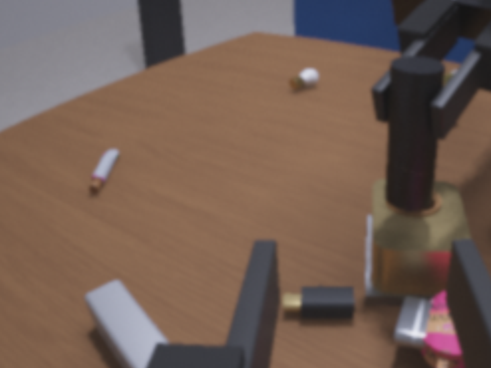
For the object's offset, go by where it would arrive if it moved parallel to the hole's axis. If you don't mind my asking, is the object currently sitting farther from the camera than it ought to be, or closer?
closer

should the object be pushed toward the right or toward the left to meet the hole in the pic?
toward the right
